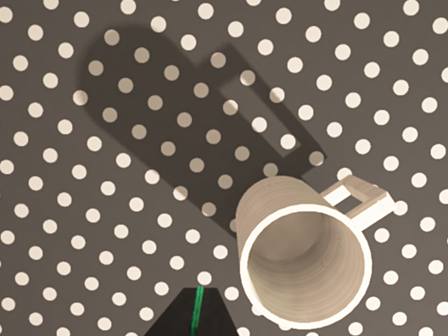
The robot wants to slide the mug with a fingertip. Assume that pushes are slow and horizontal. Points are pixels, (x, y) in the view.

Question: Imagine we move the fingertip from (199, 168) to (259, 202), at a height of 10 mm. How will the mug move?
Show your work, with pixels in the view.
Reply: In the view, it goes mostly right.
The center of mass is at (296, 231). Projected to the push's height, it's at (288, 218).
The push's line passes through the center of mass.
Pushing right, through the center of mass, slides it with almost no turn.
Answer: It slides along with almost no turn.
